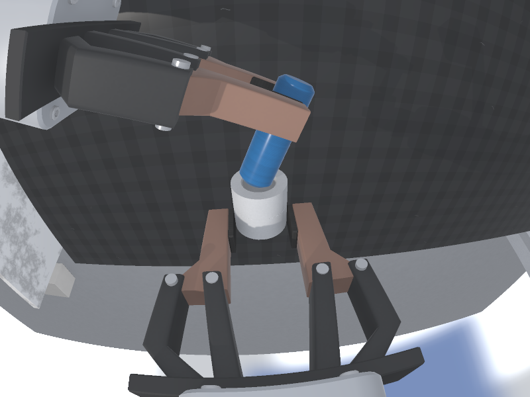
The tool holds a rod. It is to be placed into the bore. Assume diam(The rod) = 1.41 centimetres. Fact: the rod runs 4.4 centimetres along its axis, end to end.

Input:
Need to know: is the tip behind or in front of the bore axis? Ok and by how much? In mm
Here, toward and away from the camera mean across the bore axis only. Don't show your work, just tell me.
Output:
3.6 mm in front
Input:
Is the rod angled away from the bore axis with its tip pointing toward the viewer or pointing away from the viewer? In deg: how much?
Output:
7 degrees toward
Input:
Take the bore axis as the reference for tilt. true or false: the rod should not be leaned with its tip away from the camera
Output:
false
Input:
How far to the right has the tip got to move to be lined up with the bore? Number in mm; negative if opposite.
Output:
1.9
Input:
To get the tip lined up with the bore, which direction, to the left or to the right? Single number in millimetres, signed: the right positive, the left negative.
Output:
1.9
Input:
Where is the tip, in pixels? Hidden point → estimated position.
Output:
[254, 180]
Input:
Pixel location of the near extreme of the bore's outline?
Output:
[259, 191]
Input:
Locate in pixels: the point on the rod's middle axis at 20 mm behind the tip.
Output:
[273, 137]
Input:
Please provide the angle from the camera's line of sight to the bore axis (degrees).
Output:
53
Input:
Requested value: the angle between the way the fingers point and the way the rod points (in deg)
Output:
90
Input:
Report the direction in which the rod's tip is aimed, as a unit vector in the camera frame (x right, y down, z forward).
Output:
[-0.37, 0.79, 0.49]
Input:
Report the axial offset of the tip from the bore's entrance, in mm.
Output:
3.2
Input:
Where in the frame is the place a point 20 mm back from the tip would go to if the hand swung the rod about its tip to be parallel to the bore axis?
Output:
[251, 136]
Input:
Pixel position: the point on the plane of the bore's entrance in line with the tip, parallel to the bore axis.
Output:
[254, 186]
